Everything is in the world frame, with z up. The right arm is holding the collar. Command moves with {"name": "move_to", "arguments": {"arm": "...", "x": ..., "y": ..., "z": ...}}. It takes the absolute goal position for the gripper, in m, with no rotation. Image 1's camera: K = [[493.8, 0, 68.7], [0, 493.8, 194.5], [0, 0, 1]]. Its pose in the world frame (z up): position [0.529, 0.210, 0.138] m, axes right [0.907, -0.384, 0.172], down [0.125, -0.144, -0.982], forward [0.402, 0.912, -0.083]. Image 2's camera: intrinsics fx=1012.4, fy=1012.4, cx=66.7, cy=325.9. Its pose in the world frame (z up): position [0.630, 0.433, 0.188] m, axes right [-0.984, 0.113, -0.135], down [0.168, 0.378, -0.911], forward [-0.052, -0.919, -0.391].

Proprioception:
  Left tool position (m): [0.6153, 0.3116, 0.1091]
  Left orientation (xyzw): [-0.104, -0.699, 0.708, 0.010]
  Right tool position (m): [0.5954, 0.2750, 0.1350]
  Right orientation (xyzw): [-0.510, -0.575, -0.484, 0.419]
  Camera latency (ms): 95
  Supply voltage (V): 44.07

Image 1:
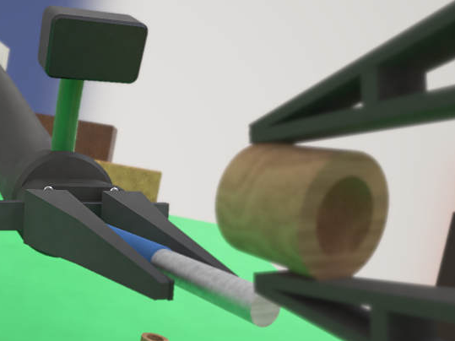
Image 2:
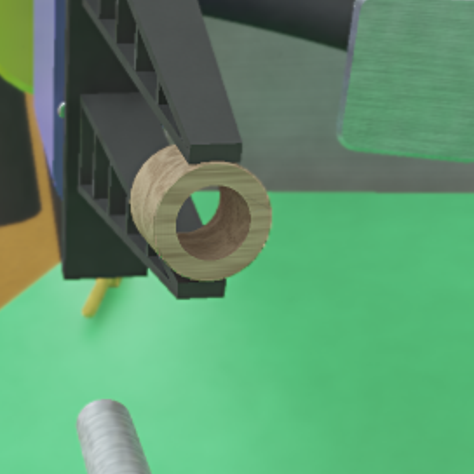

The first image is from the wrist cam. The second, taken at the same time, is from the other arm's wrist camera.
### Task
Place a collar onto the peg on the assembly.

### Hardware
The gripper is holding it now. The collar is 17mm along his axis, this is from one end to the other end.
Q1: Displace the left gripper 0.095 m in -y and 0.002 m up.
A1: {"name": "move_to", "arguments": {"arm": "left", "x": 0.6153, "y": 0.2166, "z": 0.1111}}
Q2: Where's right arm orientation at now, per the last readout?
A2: [-0.510, -0.575, -0.484, 0.419]
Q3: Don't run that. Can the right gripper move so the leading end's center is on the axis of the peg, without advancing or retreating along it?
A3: {"name": "move_to", "arguments": {"arm": "right", "x": 0.6187, "y": 0.2744, "z": 0.1103}}
